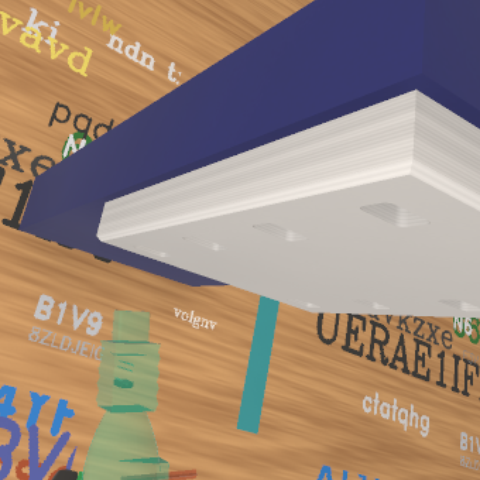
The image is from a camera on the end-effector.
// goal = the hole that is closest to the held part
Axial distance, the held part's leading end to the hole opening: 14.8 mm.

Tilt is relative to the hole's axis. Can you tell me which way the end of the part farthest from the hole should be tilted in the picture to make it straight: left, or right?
Left

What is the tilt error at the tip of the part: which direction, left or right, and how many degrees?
Left, 10°

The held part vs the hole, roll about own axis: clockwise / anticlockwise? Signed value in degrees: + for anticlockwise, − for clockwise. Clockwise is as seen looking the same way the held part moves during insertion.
1

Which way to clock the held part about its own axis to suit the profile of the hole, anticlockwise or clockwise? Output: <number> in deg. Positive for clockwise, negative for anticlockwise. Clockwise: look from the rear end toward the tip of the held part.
1

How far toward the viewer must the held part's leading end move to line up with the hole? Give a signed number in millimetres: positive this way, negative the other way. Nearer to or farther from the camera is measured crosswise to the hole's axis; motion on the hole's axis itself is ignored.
5.2

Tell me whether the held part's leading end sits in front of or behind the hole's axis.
Behind

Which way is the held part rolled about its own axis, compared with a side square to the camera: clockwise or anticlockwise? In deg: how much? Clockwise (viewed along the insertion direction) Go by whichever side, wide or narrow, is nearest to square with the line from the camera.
26° clockwise

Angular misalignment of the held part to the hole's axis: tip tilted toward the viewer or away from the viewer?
Toward

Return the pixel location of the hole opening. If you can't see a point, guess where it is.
(152, 251)

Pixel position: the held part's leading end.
(132, 311)

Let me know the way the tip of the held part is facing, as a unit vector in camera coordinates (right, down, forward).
[0.06, -0.96, 0.26]

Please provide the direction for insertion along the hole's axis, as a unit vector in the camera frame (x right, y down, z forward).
[0.22, -0.91, 0.35]

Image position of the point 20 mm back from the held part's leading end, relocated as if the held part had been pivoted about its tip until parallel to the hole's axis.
(112, 395)
